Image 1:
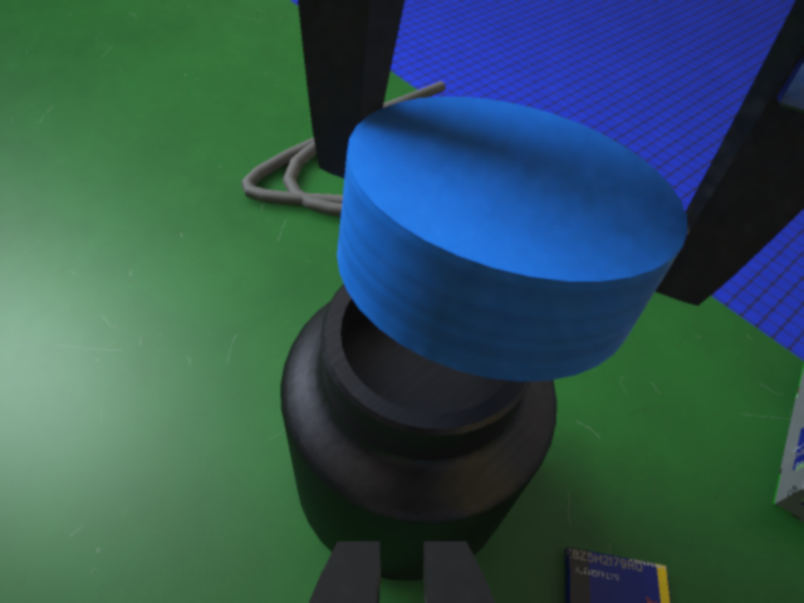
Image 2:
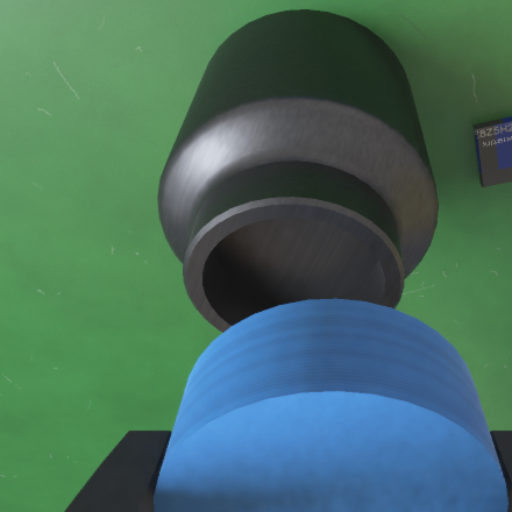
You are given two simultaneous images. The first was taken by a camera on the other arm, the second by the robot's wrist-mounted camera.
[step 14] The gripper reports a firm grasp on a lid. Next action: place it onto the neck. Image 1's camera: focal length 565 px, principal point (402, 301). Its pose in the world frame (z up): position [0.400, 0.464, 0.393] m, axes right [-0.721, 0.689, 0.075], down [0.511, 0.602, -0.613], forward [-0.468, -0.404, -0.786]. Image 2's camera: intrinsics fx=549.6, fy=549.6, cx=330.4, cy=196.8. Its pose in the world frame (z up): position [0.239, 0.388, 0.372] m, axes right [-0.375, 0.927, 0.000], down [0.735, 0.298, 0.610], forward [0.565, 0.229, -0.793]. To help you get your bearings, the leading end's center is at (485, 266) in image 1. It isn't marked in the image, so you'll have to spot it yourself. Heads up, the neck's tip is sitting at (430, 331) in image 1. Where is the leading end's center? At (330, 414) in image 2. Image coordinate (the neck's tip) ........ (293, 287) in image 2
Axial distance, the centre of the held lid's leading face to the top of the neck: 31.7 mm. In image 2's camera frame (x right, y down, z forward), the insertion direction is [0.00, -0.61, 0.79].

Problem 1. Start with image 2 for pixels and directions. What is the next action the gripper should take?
Swing the lid's back end 11° to the far side, pivoting on its leading end. Move the lid 9.0 mm left and 2.4 mm to the near side. Then slide it straight on.
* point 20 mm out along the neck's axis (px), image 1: (441, 279)
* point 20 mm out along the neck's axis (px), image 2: (288, 357)
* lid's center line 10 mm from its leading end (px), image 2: (330, 458)
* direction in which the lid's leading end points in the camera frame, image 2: [0.00, -0.45, 0.89]
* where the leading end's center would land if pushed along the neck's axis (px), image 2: (330, 295)
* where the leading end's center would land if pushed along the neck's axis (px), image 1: (460, 354)

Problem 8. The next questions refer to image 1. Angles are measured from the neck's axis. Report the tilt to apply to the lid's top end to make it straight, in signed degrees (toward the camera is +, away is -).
+10°

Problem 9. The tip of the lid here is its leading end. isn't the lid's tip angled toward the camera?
yes
